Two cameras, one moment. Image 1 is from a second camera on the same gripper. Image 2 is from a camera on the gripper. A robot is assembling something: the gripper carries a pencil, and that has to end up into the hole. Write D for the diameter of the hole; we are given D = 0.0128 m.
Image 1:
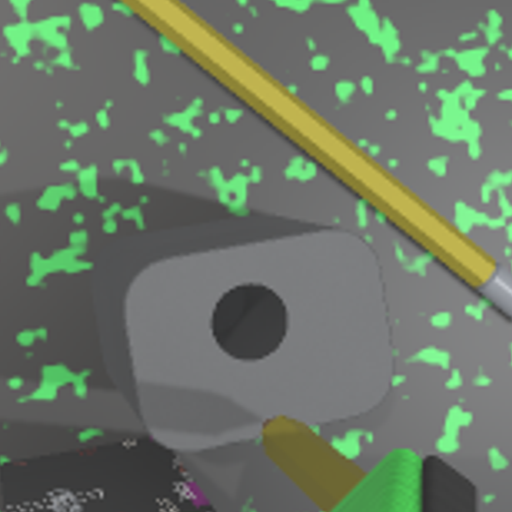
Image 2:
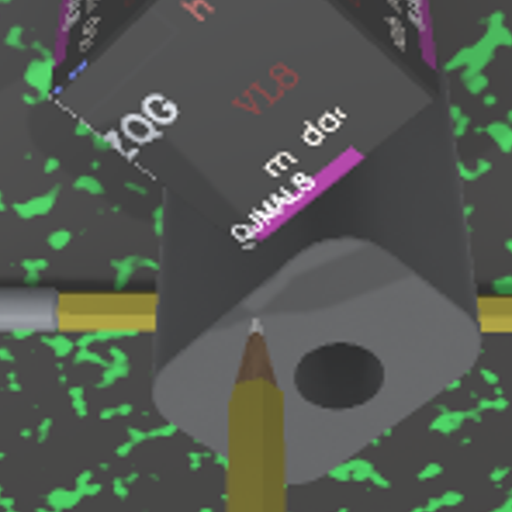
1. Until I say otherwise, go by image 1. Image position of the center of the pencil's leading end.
(264, 421)

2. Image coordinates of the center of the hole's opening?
(250, 322)

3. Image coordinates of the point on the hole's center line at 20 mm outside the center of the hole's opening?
(273, 335)

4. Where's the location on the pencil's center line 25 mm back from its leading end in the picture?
(296, 449)

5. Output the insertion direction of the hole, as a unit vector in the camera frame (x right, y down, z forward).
[-0.30, -0.01, 0.95]

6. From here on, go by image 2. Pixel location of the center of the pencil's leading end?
(255, 319)

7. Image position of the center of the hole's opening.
(339, 376)

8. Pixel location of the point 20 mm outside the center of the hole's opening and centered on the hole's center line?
(344, 479)

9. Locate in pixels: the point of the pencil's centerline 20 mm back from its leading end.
(255, 422)

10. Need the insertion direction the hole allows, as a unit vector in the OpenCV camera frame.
[0.00, -0.75, 0.66]

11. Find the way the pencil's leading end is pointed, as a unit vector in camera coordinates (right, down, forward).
[0.00, -0.75, 0.66]

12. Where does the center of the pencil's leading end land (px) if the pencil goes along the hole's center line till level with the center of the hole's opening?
(255, 314)

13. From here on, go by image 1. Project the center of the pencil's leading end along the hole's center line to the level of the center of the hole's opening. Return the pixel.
(263, 420)

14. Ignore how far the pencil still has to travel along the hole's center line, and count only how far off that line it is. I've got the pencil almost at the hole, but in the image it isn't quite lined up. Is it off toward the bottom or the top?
bottom

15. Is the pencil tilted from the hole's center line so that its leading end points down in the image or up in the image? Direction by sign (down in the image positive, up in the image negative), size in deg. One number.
0

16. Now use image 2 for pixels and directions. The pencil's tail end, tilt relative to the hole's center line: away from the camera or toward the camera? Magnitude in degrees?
0°
